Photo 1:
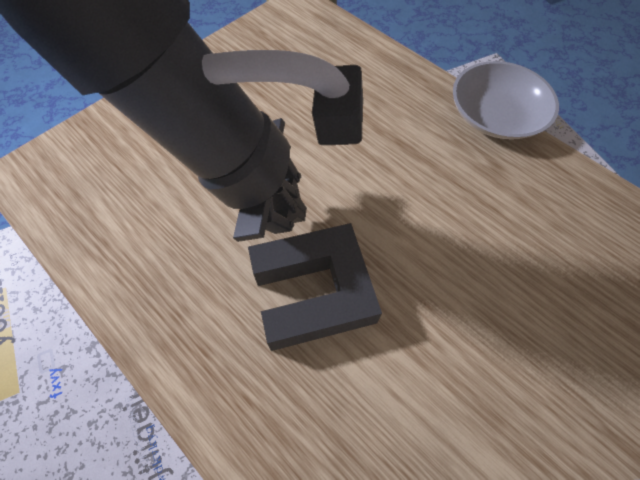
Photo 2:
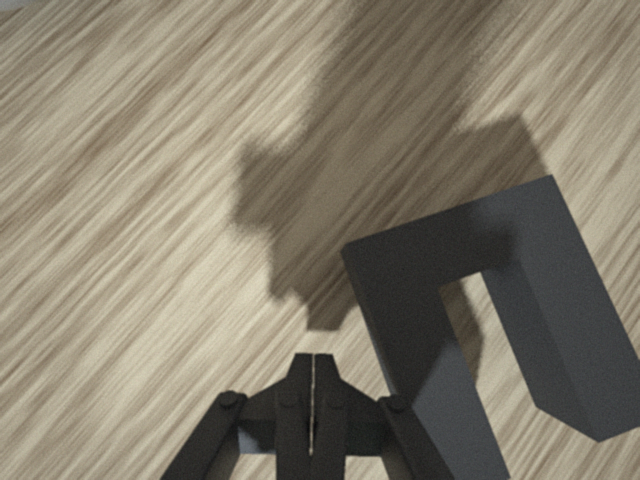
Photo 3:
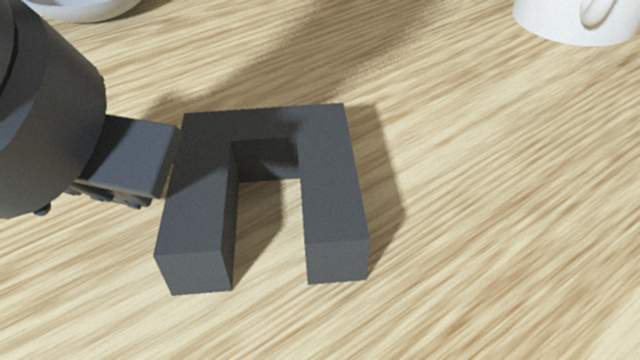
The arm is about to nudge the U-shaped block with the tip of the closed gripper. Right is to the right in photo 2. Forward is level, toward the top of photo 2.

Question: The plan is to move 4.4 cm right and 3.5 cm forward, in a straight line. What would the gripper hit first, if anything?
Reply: The U-shaped block

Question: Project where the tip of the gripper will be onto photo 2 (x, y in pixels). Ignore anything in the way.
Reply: (439, 260)
